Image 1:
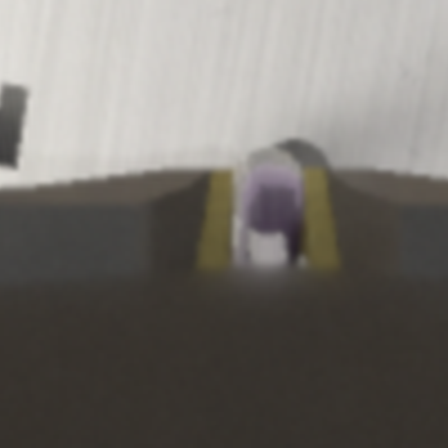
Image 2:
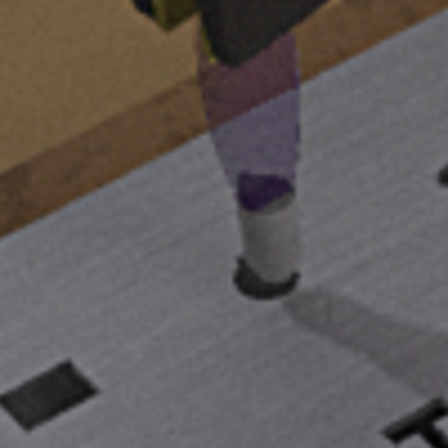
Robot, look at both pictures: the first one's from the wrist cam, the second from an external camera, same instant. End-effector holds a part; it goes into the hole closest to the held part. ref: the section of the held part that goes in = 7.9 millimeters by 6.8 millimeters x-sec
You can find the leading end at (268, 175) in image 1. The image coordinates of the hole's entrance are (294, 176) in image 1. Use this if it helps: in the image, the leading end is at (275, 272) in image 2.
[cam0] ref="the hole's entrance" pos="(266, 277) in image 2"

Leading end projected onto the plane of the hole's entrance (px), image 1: (268, 170)
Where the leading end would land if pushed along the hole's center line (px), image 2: (278, 290)

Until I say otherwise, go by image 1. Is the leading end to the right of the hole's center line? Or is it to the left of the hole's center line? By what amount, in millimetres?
Left, 3 mm

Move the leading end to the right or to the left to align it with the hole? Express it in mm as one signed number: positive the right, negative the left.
3
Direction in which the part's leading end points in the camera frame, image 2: [-0.02, 0.57, 0.82]
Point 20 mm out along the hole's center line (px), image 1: (296, 217)

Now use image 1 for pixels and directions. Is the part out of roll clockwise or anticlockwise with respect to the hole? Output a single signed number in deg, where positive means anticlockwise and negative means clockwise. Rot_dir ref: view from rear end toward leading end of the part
3
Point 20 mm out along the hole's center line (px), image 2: (249, 148)
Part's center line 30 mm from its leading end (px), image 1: (268, 242)

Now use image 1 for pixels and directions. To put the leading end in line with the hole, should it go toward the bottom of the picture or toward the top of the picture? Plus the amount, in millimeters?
Down, 1 mm

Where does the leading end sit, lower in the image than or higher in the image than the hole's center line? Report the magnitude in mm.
Higher, 1 mm
